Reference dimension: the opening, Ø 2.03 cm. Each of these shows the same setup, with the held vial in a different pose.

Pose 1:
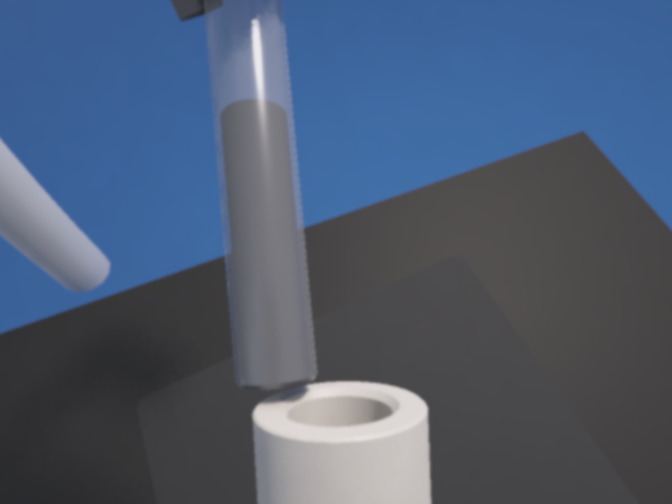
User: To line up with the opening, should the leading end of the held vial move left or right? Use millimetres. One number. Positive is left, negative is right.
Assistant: -12.2

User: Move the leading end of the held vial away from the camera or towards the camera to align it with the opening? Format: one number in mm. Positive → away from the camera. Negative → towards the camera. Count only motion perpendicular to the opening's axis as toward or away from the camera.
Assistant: -8.1
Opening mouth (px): [339, 404]
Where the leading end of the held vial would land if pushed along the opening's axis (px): [278, 395]
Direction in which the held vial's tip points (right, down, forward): [0.10, 0.99, -0.06]

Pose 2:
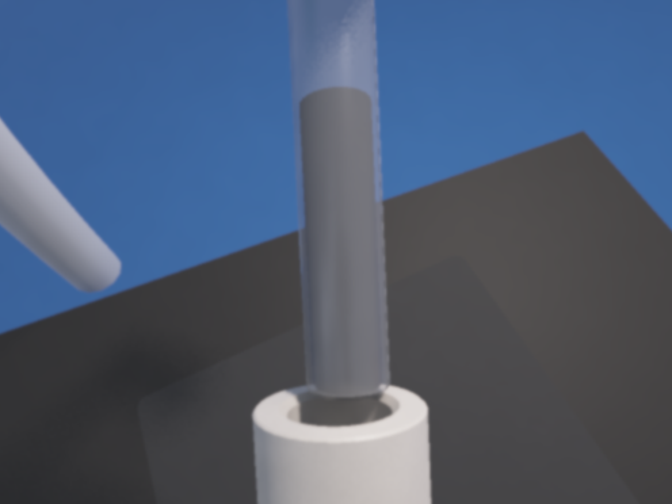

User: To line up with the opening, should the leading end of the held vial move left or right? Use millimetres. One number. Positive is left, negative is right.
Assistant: 2.0

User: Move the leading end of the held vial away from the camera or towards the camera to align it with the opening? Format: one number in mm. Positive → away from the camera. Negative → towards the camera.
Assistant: -5.9
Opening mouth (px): [339, 404]
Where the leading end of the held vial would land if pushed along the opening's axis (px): [348, 394]
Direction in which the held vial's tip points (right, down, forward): [0.05, 1.00, 0.04]

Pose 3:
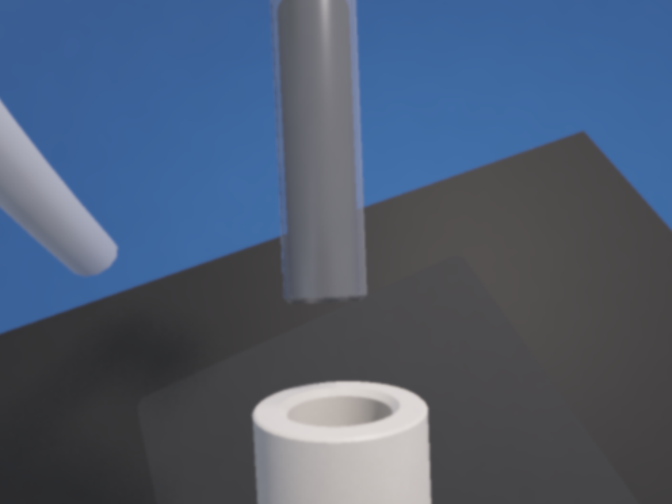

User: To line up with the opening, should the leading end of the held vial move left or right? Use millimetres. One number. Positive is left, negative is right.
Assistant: -1.7

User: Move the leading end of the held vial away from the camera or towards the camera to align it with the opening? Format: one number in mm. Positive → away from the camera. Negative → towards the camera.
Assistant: -6.7
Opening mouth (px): [339, 404]
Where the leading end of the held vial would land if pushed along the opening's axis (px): [329, 394]
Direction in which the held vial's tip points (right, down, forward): [0.04, 1.00, 0.04]
